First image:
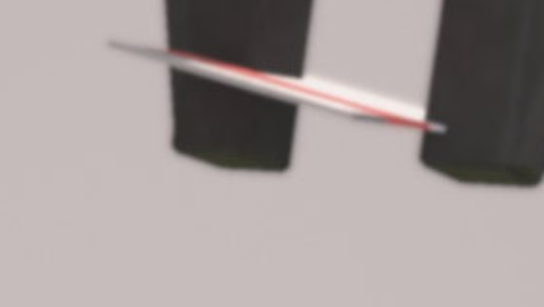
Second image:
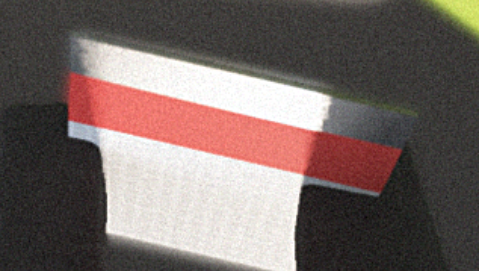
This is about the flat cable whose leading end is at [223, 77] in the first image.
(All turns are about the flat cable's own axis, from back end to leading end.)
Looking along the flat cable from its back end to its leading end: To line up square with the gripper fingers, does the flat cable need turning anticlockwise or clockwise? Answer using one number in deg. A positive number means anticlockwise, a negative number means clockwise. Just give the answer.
-12.2

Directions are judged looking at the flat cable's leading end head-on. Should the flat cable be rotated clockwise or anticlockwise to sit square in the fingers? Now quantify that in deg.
anticlockwise, 12.2 degrees

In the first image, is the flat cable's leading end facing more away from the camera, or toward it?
toward

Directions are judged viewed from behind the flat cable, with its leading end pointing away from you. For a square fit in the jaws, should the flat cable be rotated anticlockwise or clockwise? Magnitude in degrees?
clockwise, 12.2 degrees

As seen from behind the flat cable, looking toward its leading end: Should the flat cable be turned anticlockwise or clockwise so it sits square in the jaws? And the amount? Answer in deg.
clockwise, 12.2 degrees
